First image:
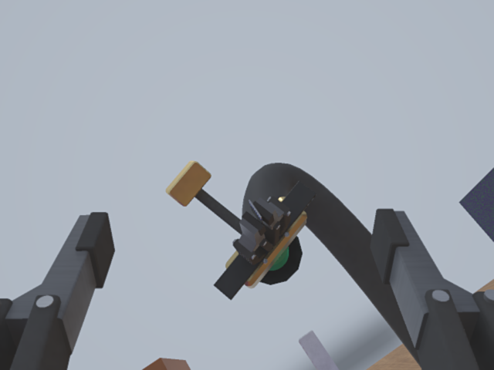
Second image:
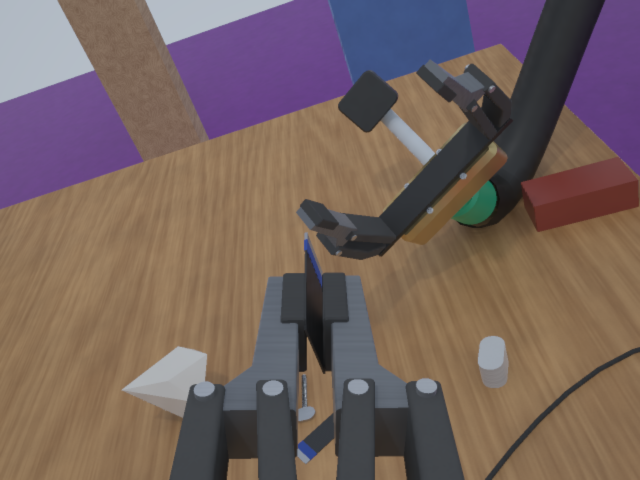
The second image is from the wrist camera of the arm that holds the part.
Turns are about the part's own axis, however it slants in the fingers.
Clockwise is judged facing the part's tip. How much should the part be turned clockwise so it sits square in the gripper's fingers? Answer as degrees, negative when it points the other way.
-17
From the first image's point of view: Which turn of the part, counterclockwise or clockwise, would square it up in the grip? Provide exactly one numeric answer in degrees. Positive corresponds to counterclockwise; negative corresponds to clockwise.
17
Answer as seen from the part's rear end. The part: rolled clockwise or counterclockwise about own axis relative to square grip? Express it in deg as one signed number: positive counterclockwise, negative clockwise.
17
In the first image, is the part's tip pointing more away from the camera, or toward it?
toward
